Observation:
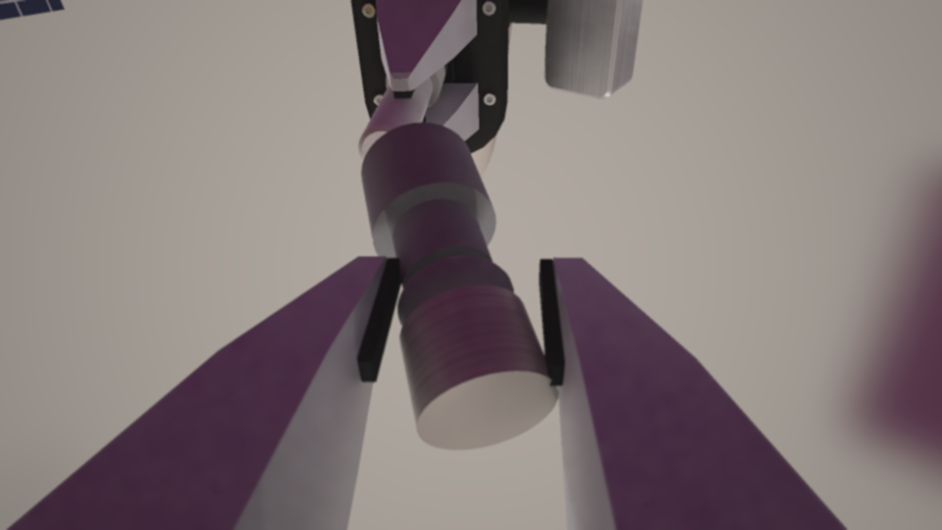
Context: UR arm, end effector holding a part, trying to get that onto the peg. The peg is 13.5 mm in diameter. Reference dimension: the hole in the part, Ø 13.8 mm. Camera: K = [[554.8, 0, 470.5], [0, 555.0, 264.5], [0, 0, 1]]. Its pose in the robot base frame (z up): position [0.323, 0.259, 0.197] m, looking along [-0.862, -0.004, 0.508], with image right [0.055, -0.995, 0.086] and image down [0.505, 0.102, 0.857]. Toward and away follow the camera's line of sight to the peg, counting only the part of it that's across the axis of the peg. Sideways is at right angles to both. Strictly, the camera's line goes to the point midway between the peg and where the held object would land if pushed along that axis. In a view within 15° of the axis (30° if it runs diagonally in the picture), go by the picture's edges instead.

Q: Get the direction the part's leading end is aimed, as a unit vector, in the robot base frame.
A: [-0.94, 0.16, -0.29]

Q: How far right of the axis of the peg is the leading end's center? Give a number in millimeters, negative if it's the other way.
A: 8.6

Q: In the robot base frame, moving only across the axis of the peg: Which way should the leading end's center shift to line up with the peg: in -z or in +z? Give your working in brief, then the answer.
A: Move right ≈ -8.6 mm, along [0.07, -0.88, 0.47]
Move away from the camera ≈ 11.5 mm, along [-0.12, 0.46, 0.88]
z: -8.6 × 0.47 + 11.5 × 0.88 = 6.1 mm
Answer: +z

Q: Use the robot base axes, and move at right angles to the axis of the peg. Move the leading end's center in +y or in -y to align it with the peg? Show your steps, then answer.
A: Move right ≈ -8.6 mm, along [0.07, -0.88, 0.47]
Move away from the camera ≈ 11.5 mm, along [-0.12, 0.46, 0.88]
y: -8.6 × -0.88 + 11.5 × 0.46 = 12.9 mm
Answer: +y

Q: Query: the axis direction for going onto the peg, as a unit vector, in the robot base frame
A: [-0.99, -0.11, -0.07]

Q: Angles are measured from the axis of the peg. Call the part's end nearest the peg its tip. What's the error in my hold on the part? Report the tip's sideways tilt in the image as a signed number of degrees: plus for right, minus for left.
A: -20°

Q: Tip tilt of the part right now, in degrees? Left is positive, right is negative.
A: +20°

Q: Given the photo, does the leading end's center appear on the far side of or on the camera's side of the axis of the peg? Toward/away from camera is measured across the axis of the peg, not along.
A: Camera's side

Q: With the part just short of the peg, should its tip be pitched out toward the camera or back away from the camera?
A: Back away from the camera

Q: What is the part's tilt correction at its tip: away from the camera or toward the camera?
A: The tip needs 4° away from the camera.
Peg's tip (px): (383, 152)
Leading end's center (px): (417, 170)
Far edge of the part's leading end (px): (399, 212)
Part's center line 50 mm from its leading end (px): (475, 369)
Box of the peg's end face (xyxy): [362, 131, 405, 171]
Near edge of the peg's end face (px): (390, 133)
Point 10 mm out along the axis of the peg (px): (376, 169)
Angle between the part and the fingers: 20 deg
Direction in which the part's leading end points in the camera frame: [-0.24, -0.71, 0.66]
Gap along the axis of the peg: 25.5 mm
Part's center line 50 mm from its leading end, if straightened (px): (369, 331)
